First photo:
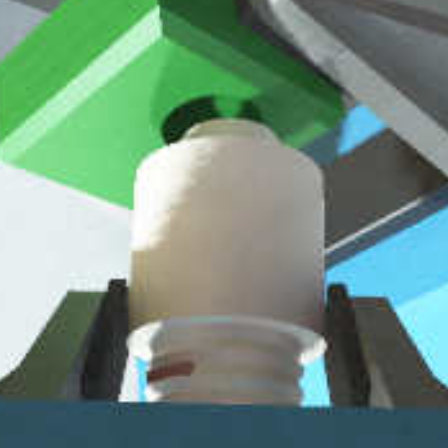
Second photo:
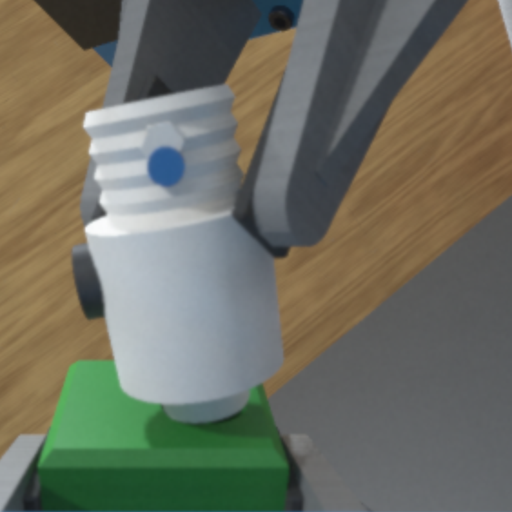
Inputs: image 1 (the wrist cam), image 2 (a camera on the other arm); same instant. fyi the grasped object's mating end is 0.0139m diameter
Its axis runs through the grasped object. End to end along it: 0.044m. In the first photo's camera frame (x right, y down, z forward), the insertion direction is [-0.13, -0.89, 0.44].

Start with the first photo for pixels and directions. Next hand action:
Tilt the grasped object's rear end 9° right and 5° toward the camera, pivoting on its tip. Shift the grasped object 2.2 mm left and 2.1 mm toward the camera. Then push it straight in.
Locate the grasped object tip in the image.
(230, 143)
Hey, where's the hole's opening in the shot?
(212, 127)
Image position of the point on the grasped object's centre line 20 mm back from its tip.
(227, 275)
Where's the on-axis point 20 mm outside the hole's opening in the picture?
(232, 252)
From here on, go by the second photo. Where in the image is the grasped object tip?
(206, 403)
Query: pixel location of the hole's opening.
(203, 403)
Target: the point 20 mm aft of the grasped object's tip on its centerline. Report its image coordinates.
(186, 281)
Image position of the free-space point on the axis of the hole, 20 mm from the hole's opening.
(207, 285)
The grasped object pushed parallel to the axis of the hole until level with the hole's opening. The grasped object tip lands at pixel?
(206, 412)
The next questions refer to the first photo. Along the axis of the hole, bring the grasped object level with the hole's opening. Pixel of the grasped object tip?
(228, 133)
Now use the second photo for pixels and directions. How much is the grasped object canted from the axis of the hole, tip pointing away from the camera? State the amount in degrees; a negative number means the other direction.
-2
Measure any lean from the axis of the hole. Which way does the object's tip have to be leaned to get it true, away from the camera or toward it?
Away
